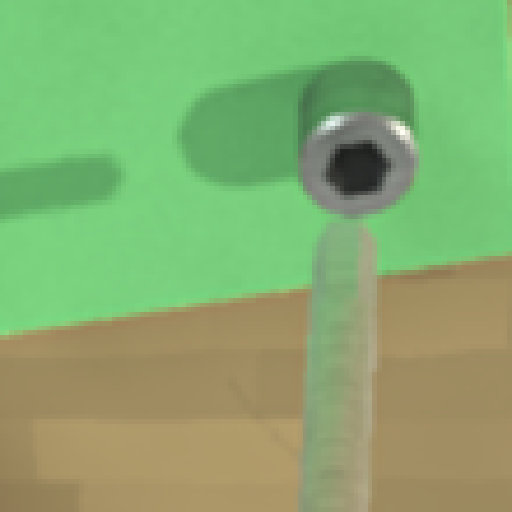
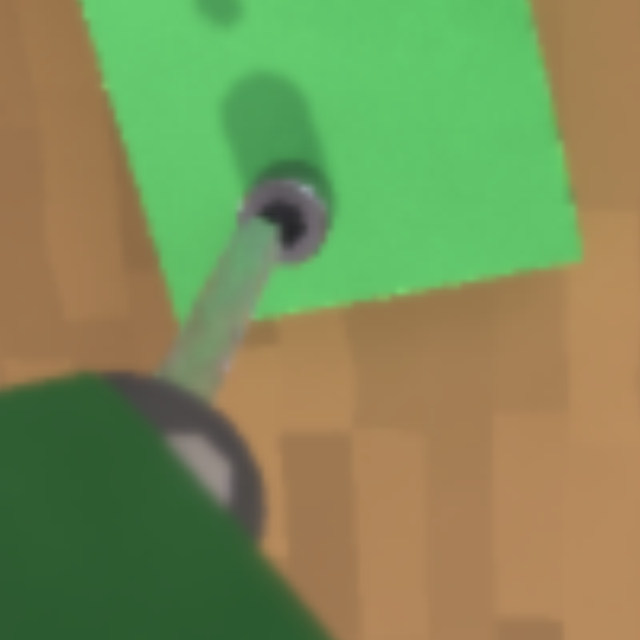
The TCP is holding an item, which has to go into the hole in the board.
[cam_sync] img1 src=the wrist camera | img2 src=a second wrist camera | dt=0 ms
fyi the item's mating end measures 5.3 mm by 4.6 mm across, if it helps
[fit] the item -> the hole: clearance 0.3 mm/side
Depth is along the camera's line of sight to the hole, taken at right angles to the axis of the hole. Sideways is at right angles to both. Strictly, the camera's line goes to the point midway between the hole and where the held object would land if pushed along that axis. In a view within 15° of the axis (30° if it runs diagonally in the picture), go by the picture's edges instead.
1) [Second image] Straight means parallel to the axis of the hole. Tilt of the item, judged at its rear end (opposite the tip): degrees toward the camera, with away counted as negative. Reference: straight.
3°

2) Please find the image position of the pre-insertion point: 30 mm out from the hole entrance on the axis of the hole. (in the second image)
(229, 334)

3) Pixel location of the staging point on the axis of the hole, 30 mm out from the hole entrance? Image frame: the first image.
(362, 429)

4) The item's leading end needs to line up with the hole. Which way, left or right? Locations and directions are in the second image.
right

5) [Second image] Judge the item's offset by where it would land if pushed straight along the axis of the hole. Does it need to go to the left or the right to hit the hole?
right

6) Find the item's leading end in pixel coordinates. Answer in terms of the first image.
(345, 242)

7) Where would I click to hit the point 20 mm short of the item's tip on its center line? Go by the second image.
(226, 304)

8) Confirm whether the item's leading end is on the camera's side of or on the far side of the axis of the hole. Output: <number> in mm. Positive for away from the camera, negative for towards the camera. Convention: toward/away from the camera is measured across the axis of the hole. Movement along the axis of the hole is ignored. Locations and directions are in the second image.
-0.2

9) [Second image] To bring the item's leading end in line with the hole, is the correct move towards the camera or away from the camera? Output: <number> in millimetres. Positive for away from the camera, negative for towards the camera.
0.2

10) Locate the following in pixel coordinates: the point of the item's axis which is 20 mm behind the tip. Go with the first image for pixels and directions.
(337, 410)

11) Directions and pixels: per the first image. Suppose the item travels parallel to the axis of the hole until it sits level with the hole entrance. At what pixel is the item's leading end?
(345, 183)

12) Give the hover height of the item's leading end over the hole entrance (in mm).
7.3

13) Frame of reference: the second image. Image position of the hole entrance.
(282, 224)

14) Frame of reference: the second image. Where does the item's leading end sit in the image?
(257, 239)

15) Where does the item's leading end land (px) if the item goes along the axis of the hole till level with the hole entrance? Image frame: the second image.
(269, 215)

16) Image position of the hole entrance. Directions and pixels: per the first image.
(357, 169)

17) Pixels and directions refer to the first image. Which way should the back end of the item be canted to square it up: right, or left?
It should be canted right.

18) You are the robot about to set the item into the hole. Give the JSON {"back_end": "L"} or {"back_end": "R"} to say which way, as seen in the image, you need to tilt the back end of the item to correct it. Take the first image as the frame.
{"back_end": "R"}
